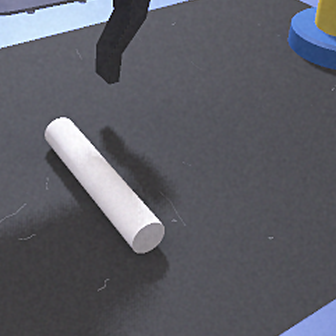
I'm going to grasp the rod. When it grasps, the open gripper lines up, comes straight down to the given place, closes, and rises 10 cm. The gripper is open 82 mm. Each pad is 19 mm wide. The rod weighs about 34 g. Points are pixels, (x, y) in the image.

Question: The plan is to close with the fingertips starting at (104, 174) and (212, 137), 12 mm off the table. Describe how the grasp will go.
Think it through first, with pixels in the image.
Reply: Way in: a finger hits the rod at (106, 174).
Answer: A finger hits the rod on the way in.
